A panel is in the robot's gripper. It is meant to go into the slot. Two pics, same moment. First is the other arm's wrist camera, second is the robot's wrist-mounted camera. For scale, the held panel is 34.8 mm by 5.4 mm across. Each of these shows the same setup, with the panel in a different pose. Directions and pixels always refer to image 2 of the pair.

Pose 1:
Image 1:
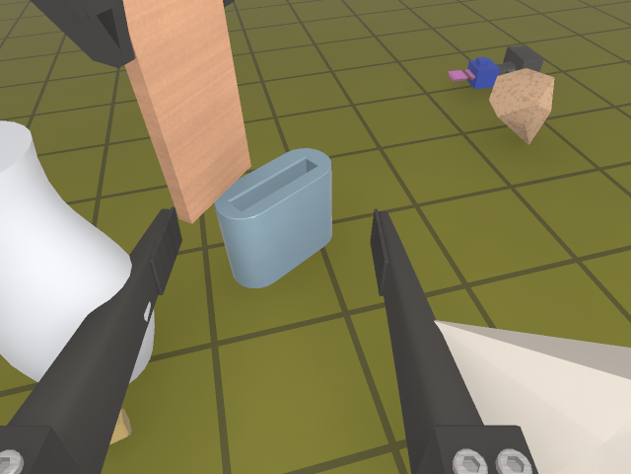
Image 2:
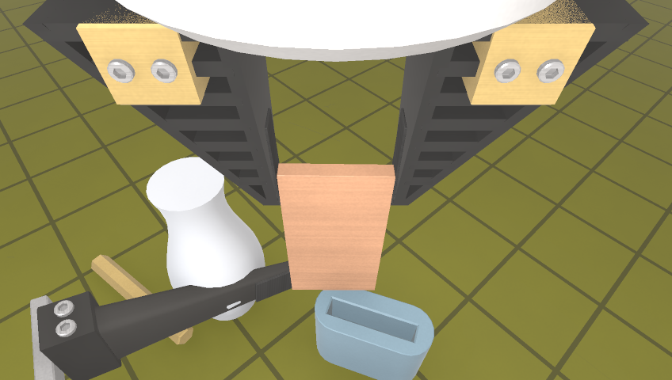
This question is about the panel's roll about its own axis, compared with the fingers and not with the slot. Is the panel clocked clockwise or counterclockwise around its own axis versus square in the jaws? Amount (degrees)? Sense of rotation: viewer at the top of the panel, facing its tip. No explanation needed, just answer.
0 deg
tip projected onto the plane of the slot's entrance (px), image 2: (333, 287)
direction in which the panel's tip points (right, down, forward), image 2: [-0.02, 0.67, 0.74]

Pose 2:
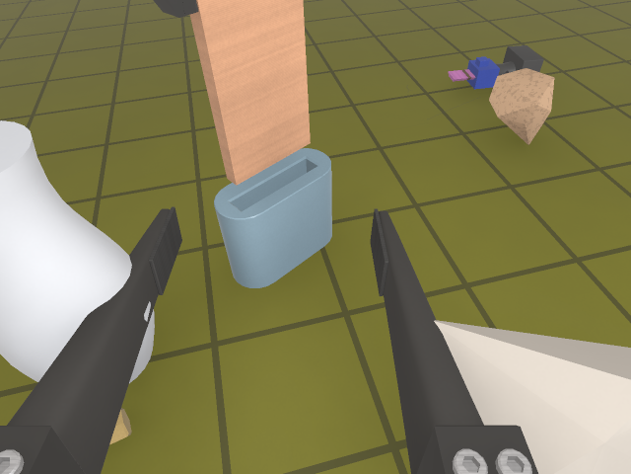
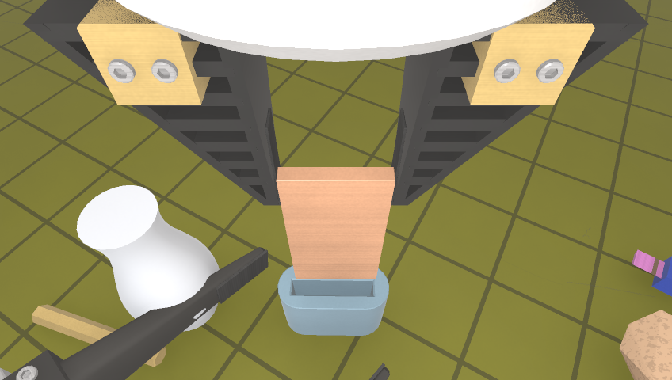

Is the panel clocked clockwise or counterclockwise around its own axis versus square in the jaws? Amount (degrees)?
0 deg
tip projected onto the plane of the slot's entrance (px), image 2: (335, 279)
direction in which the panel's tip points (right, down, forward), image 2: [0.00, 0.59, 0.81]
